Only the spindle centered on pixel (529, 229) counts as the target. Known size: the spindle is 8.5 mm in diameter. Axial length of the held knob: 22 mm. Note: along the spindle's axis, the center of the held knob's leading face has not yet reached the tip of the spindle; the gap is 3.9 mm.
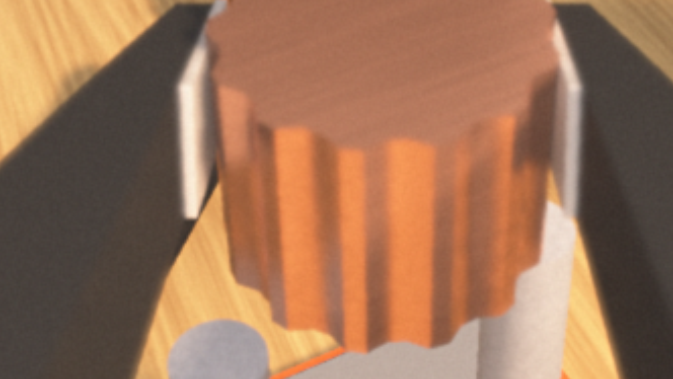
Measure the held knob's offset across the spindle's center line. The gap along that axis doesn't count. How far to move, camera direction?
3.9 mm away from the camera.
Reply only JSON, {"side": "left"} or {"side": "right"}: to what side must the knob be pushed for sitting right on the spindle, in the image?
{"side": "right"}
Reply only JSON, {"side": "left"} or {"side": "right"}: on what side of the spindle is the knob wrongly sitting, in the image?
{"side": "left"}
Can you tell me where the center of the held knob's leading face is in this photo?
[384, 223]
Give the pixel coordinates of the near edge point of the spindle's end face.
[530, 264]
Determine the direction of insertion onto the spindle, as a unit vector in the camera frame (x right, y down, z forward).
[0.00, 0.84, 0.55]
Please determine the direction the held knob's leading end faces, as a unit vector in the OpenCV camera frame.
[0.00, 0.84, 0.55]
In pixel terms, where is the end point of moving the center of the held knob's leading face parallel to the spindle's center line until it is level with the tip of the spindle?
[384, 254]
